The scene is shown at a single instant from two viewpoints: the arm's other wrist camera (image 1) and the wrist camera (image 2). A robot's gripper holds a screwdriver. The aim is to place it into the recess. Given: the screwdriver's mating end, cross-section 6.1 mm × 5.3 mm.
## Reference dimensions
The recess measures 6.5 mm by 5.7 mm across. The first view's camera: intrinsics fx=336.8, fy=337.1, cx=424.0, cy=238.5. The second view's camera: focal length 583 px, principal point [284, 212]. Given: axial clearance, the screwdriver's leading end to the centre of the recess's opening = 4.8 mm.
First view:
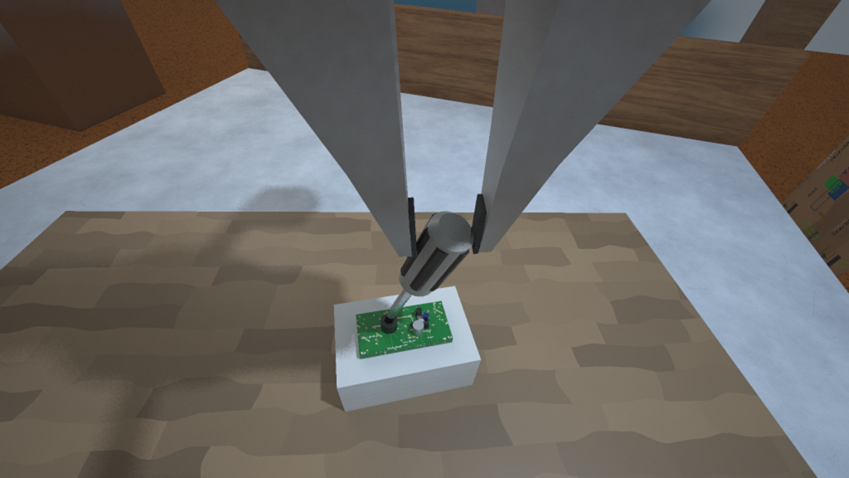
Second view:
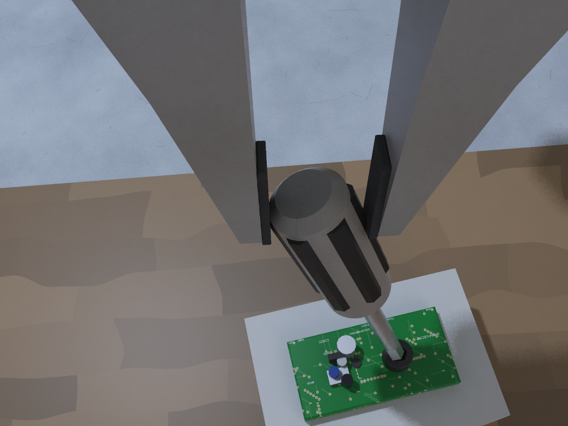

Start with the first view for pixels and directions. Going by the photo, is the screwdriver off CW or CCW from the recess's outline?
It's off 9° CW.

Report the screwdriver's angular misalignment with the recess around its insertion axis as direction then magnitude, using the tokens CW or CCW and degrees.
CW 9

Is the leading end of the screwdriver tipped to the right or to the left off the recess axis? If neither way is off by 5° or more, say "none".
Left

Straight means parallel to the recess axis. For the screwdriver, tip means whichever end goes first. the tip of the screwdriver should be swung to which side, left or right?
right
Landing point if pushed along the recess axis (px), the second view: [394, 355]
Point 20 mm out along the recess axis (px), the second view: [404, 341]

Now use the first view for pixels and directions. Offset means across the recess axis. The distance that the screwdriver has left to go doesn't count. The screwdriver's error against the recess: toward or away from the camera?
Away
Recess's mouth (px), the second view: [398, 353]
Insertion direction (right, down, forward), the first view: [-0.04, 0.71, 0.70]
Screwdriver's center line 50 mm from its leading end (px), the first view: [415, 281]
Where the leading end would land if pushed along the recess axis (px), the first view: [391, 318]
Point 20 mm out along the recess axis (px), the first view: [387, 302]
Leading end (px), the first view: [391, 314]
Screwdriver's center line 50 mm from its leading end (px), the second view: [360, 291]

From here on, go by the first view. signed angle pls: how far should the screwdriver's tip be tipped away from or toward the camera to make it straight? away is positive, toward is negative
-13°

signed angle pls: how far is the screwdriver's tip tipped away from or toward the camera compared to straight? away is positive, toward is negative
+13°
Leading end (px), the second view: [396, 353]
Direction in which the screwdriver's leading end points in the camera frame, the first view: [-0.34, 0.53, 0.78]
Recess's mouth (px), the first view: [388, 319]
